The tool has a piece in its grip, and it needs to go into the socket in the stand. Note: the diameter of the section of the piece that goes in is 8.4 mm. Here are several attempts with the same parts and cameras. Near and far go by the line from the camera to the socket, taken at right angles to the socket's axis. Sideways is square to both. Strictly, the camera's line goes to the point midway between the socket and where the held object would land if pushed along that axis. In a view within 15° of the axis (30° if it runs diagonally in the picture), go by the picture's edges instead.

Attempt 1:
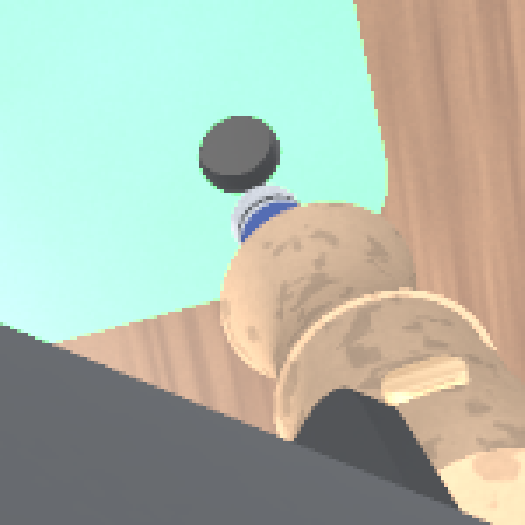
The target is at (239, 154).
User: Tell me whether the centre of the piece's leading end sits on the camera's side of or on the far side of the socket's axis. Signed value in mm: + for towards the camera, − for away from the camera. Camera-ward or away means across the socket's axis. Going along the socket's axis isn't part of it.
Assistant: -4.2
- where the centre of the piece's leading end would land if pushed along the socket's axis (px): (251, 185)

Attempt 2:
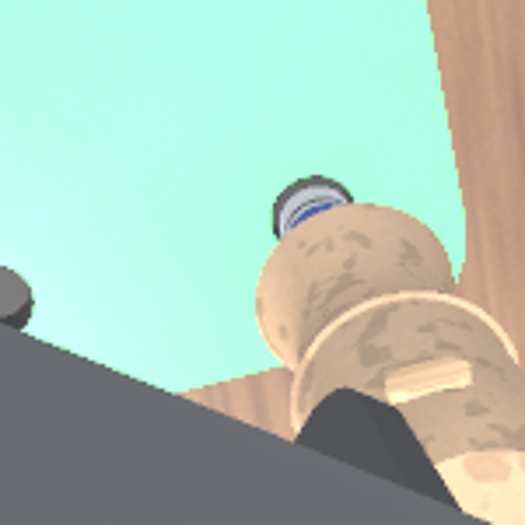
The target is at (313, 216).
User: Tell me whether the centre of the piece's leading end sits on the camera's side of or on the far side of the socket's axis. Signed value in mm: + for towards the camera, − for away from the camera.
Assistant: 0.0
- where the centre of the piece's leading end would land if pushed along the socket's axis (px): (313, 216)

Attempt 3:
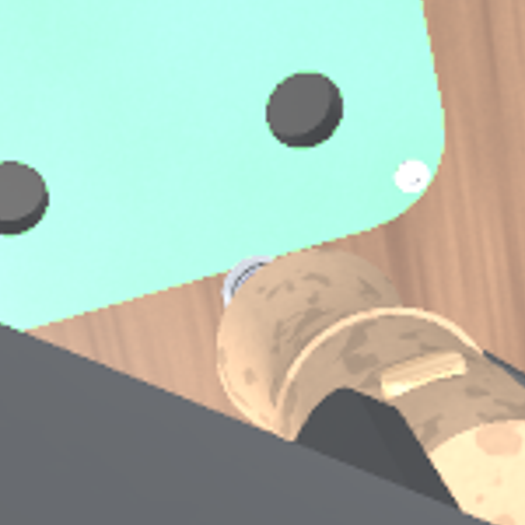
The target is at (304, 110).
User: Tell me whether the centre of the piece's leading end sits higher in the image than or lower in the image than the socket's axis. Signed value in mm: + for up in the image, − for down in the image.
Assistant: -16.4
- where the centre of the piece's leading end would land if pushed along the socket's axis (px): (226, 235)

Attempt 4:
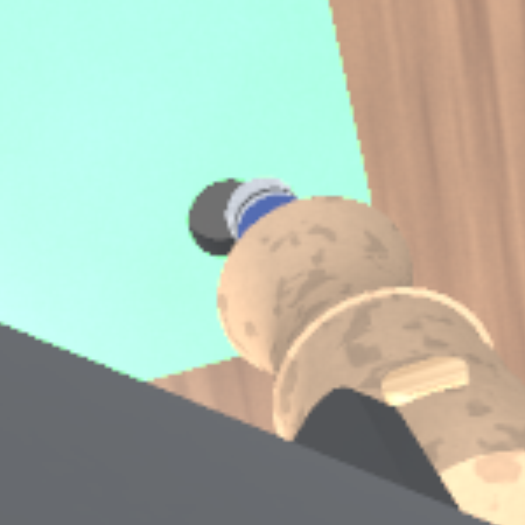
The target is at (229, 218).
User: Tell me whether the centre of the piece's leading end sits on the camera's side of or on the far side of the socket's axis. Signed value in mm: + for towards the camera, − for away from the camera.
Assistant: 1.9
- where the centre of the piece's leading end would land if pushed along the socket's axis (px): (251, 191)

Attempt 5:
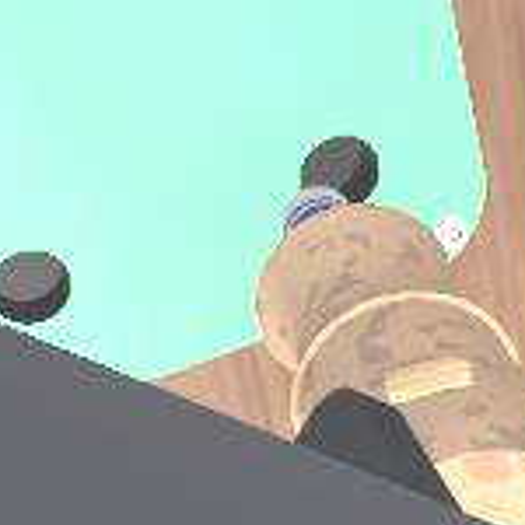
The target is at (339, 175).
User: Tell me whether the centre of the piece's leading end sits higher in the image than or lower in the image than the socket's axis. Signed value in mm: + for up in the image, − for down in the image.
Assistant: -2.9
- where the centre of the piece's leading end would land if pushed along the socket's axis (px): (299, 200)

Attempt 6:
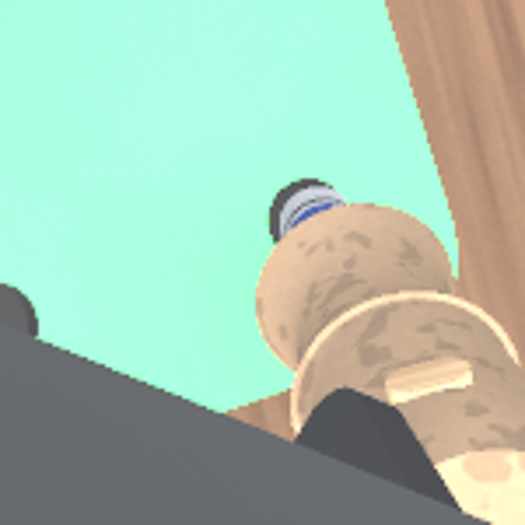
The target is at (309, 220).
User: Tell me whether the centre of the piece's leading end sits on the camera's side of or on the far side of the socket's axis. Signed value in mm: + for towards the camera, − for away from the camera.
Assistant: 0.0
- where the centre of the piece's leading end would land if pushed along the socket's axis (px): (309, 221)

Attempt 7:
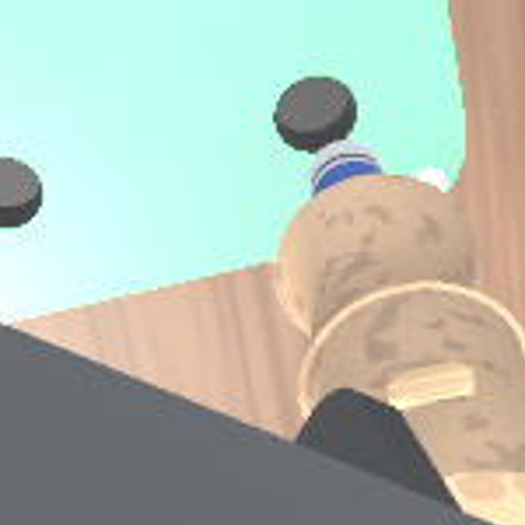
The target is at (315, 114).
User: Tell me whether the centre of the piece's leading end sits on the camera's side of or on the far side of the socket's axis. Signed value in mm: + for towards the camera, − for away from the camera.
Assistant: -2.9
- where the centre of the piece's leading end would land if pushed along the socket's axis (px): (330, 133)
